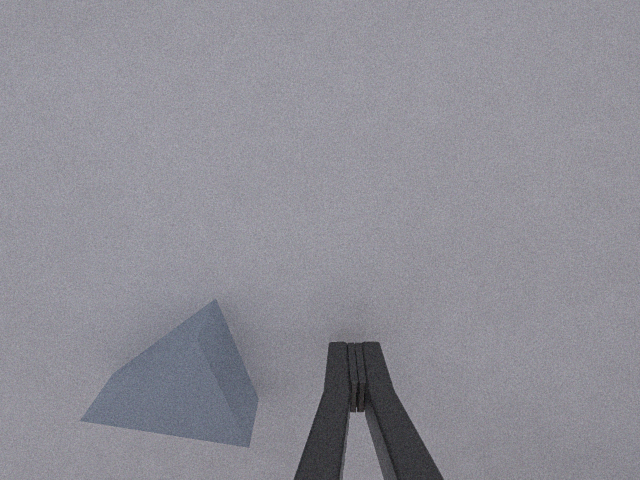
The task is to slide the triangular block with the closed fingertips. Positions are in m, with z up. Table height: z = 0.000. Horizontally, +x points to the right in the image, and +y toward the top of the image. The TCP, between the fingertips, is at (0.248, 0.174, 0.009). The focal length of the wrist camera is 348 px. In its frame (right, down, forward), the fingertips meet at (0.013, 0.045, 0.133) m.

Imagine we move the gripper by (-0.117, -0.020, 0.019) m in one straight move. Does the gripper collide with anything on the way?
Yes

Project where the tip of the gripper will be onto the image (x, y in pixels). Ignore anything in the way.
(29, 436)

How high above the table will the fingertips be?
0.029 m
